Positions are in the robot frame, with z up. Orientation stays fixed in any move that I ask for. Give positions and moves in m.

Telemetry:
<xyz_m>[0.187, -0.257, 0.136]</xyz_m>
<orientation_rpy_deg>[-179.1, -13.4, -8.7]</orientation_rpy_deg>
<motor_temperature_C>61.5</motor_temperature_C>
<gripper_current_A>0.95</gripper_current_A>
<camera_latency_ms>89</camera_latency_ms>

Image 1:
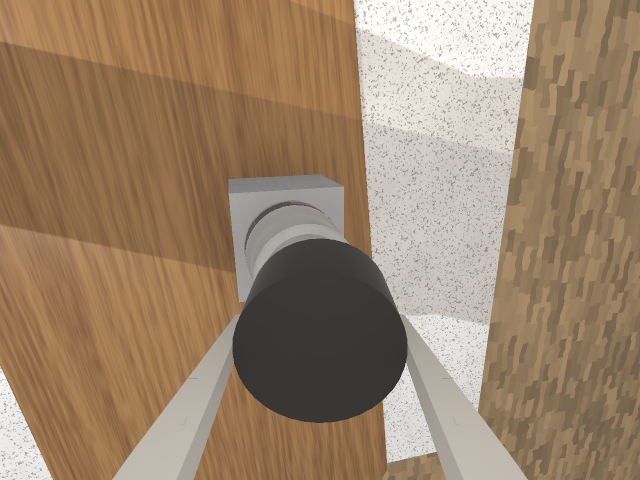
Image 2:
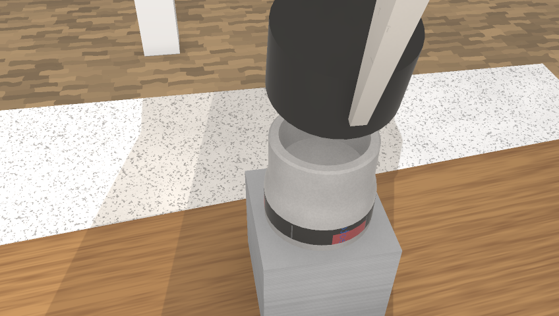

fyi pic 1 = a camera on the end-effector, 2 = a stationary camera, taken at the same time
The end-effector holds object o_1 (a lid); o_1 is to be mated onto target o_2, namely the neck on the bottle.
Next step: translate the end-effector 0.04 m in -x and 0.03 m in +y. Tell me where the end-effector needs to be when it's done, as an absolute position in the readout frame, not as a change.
[0.147, -0.227, 0.136]
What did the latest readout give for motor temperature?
61.5 C
